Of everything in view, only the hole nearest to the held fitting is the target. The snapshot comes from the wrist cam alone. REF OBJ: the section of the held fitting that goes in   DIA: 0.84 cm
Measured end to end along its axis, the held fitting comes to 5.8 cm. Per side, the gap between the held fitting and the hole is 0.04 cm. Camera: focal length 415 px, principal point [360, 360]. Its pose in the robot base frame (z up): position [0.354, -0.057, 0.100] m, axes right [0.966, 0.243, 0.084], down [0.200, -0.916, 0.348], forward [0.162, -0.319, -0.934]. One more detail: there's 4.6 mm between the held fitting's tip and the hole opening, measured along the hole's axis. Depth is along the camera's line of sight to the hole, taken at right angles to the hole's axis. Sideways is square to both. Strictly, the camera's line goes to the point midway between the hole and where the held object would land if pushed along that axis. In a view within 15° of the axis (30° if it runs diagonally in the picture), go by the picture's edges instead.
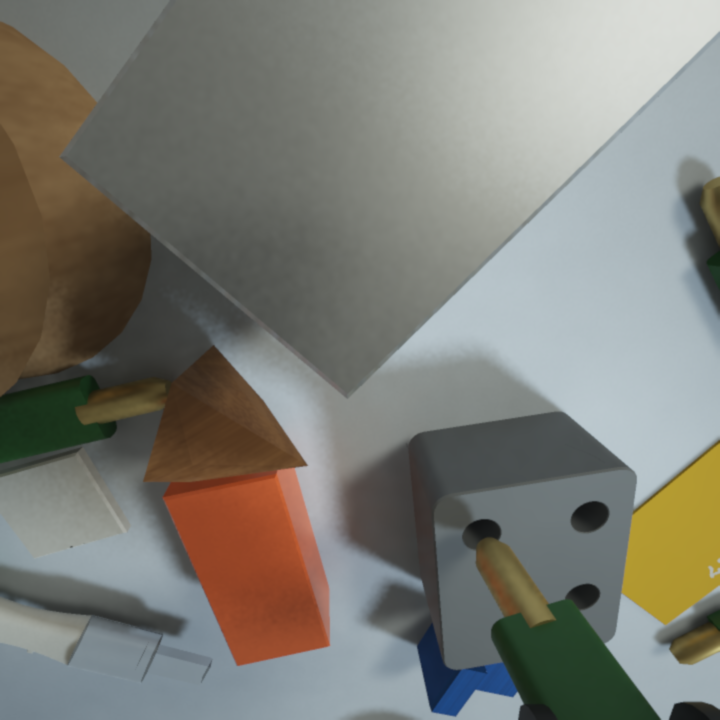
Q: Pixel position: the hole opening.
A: [481, 535]
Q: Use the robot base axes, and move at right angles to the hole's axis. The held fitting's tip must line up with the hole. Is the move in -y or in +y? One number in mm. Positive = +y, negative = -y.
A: -1.1
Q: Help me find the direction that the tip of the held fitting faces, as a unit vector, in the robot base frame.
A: [-0.10, -0.02, -0.99]
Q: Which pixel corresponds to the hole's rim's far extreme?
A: [487, 548]
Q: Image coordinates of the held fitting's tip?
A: [486, 546]
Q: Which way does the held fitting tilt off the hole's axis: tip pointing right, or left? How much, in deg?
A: Left, 5 degrees
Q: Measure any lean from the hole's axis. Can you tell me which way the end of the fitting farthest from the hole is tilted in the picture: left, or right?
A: Right
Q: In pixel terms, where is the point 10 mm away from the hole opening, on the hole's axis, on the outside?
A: [498, 570]
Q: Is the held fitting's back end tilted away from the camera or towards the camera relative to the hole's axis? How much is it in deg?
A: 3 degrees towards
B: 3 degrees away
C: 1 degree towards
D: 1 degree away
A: B
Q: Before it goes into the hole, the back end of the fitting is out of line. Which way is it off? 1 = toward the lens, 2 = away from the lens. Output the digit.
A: 2
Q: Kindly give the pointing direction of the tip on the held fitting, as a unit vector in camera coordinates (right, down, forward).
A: [-0.19, -0.35, 0.92]
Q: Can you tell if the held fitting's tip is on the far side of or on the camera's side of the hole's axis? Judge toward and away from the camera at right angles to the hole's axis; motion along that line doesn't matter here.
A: Camera's side
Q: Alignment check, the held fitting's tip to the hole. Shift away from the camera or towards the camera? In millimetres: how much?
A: Away, 1.4 mm
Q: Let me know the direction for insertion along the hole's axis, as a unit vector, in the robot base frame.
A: [0.00, 0.00, -1.00]
